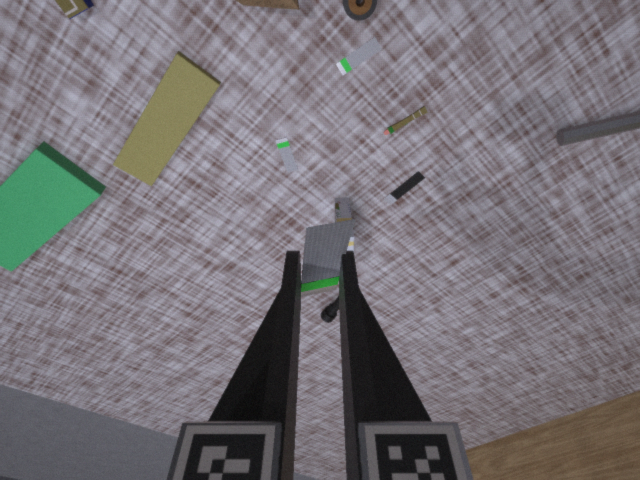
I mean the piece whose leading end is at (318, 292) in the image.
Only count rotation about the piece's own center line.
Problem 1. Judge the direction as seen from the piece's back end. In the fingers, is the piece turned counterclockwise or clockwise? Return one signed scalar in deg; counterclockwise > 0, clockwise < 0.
+14.9
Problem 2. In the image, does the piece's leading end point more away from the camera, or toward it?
away
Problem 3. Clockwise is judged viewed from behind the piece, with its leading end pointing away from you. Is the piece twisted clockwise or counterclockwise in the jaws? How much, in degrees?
counterclockwise, 14.9°
